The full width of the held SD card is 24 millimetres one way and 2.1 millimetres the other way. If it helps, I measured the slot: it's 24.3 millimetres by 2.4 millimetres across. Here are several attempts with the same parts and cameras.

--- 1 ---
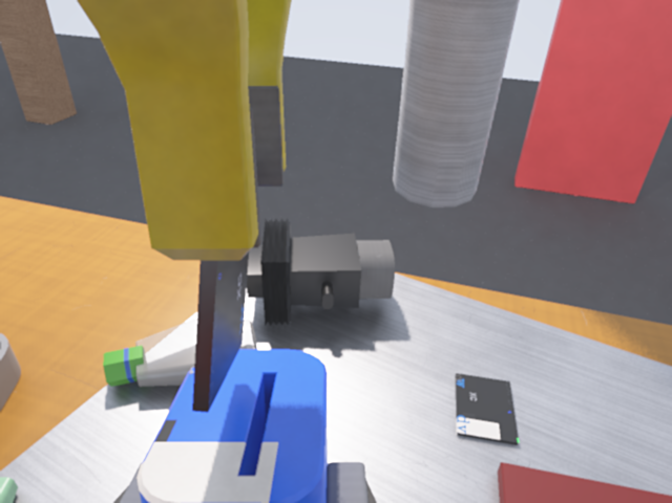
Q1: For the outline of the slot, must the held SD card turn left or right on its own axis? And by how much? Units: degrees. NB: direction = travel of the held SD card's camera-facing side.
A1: 0°

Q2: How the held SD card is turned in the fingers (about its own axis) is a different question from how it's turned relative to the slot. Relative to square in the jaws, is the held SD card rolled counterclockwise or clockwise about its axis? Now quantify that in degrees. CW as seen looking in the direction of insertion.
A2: 1° clockwise

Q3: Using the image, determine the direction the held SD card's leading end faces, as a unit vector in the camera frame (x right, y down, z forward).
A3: [-0.10, 0.98, 0.18]

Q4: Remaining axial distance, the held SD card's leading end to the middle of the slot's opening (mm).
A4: 8 mm

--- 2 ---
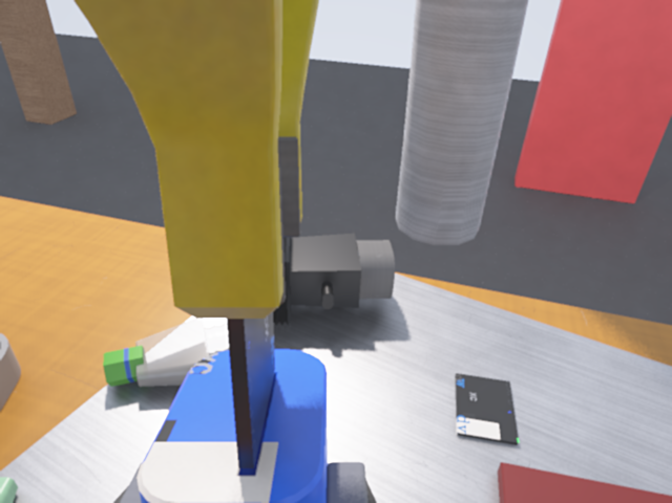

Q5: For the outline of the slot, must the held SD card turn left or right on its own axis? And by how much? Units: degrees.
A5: 0°

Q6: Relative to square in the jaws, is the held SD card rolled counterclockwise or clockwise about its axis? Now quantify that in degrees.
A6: 0°

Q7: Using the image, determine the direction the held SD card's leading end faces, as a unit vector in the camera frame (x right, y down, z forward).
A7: [0.00, 0.95, 0.32]

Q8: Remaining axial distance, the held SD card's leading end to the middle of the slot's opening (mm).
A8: 1 mm

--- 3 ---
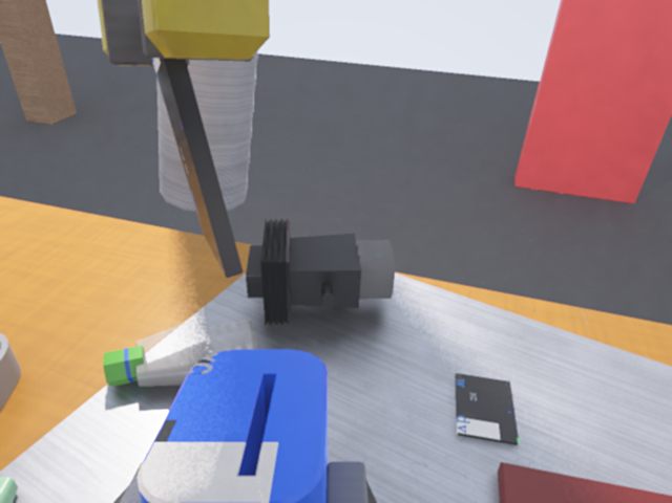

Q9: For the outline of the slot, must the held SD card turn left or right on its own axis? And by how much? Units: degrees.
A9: 21° left

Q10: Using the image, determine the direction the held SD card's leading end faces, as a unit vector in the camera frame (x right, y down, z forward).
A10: [0.18, 0.93, 0.33]

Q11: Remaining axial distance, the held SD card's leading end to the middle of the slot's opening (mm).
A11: 27 mm
